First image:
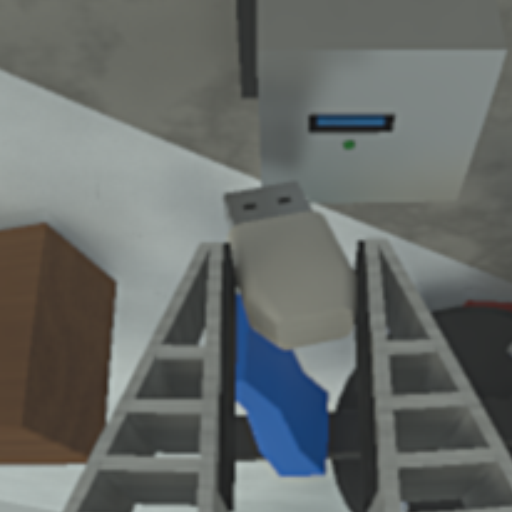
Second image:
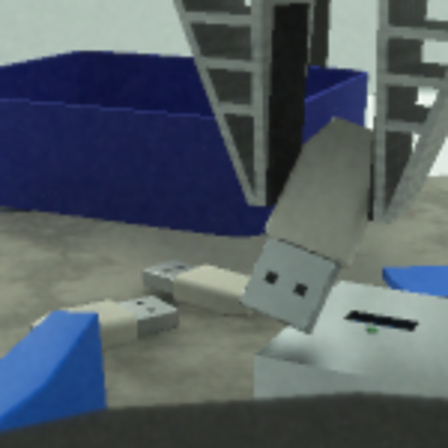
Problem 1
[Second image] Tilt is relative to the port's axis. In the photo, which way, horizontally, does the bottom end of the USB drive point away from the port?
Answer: Left
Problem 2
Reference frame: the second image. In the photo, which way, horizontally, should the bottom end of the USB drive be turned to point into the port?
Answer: Right
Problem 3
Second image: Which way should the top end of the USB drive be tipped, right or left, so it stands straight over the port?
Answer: It should be tipped left.
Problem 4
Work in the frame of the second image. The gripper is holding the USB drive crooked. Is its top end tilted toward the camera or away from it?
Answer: away
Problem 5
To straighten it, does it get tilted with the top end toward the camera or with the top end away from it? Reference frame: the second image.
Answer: Top toward
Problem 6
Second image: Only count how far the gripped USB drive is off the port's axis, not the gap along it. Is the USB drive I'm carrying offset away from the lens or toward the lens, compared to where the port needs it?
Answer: It's offset toward the lens.
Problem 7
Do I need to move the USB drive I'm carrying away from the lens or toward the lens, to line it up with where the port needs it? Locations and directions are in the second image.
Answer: I need to move it away from the lens.
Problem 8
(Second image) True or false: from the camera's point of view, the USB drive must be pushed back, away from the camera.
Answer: True
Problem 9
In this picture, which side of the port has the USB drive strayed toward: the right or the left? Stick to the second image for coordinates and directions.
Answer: It has strayed toward the left.
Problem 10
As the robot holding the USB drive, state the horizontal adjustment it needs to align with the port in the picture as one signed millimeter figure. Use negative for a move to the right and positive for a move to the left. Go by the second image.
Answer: -18 mm
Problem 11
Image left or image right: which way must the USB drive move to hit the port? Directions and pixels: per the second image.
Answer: Image right
